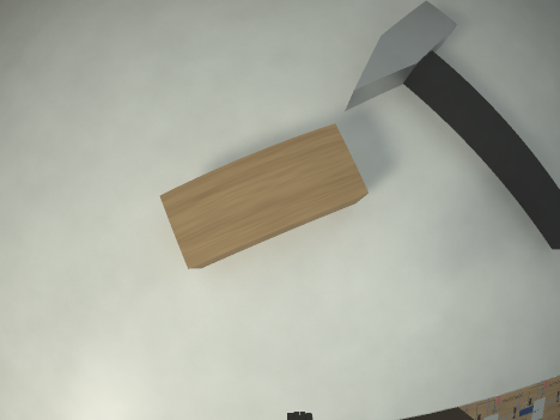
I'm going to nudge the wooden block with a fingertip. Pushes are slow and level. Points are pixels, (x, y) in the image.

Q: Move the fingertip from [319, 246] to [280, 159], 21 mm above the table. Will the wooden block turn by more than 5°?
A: Yes
